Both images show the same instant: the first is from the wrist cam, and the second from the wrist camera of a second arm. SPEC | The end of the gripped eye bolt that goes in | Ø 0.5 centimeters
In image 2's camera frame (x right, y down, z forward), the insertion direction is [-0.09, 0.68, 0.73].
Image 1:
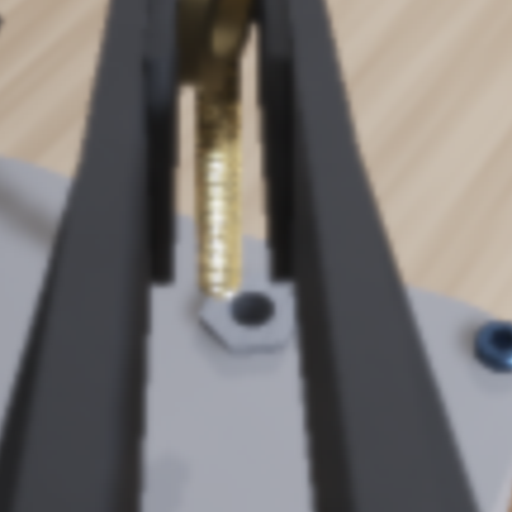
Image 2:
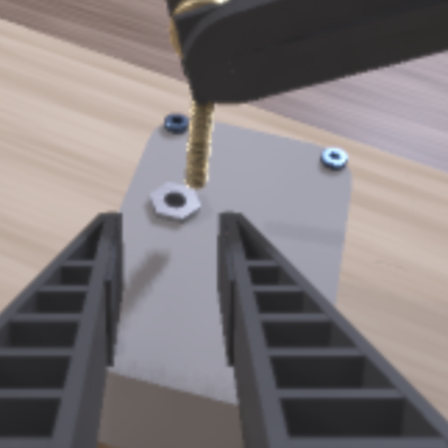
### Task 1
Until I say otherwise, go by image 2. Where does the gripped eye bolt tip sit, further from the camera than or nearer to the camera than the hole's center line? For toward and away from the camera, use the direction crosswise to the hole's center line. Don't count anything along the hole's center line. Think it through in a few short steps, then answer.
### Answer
Image 2: lower end at [195, 183], hole at [175, 199]
Image 1: lower end at [218, 283], hole at [251, 309]
Let g be the gap along the axis, d the offset away from image 2's camera, and s the offset to the right in image 2
s ≈ 4.0 mm
In image 2 it looks 4.3 mm out along the axis: 0.73 g + 0.69 d - 0.01 s = 4.3
In image 1 it looks -3.6 mm across the axis (right is positive): 0.96 d - 0.26 s = -3.6
Solving: g = 8.5 mm, d = -2.7 mm
=> Nearer
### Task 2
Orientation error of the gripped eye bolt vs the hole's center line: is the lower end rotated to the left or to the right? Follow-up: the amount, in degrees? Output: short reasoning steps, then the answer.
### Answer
Lower end at [195, 183]
20 mm back along its center line: [202, 110]
If it were straight, that would be at [206, 110]
The difference has a component of 3.7 px to the left
At about 4.87 px/mm, that's 3.7 / 4.87 = 0.8 mm
Its back end leans asin(0.8 / 20) = 2° that way, so its lower end points to the right
=> 2° right
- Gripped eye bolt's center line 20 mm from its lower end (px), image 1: [218, 151]
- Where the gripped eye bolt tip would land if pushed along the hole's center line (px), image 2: [191, 210]
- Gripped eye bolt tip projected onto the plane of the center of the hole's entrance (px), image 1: [219, 330]
